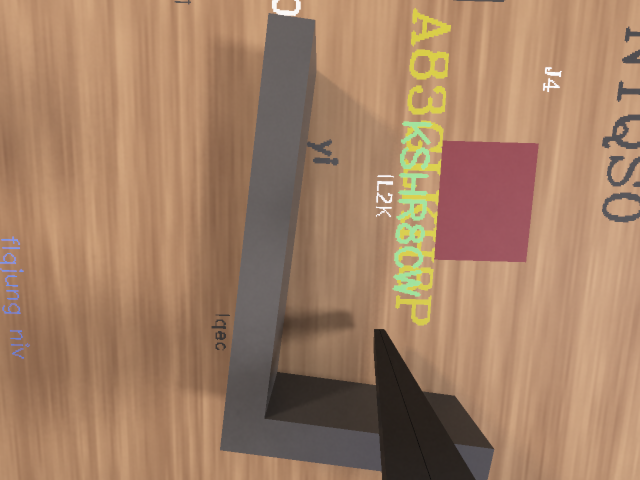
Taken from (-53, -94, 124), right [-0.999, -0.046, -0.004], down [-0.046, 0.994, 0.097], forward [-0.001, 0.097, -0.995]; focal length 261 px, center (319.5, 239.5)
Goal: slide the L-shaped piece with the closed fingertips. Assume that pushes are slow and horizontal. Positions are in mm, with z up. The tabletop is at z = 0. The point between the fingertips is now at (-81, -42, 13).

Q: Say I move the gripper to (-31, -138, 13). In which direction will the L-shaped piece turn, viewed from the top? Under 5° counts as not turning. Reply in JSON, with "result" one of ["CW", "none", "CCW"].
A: {"result": "CCW"}
